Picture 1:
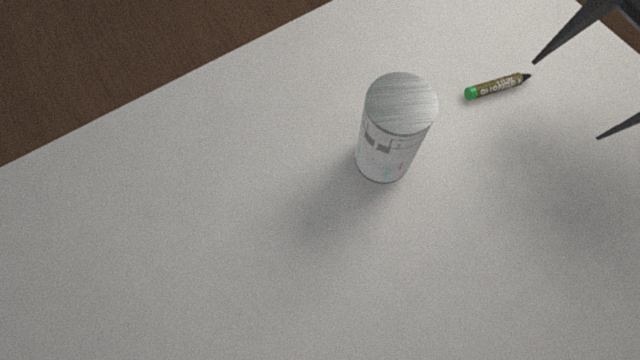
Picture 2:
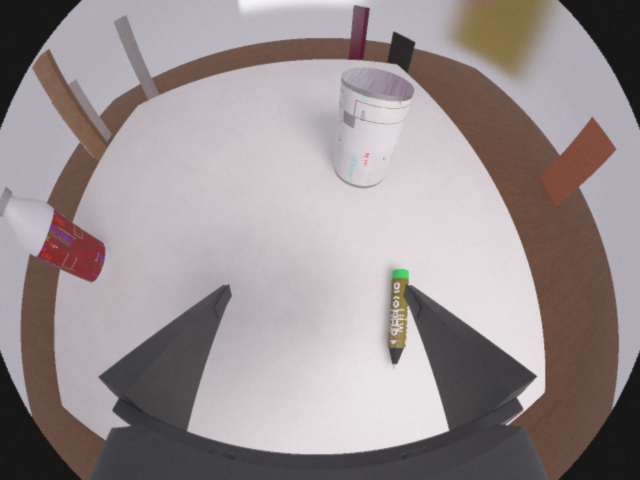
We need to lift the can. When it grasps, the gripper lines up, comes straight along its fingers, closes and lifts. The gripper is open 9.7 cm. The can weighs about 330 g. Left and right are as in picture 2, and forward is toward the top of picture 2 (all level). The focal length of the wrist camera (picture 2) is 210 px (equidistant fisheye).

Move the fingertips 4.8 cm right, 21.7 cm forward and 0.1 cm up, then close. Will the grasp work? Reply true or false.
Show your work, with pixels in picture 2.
Open fingertips: (318, 88) and (400, 95)
Their height above the table: 8.5 cm
Way in: clear.
The fingers overlap it by 5.6 cm from their tips.
Width at the pads: 6.3 cm
Once gripped, the pads press on it head-on.
Weight: about 330 g
Center of mass: (368, 130)
The pads can hold that.
Answer: true
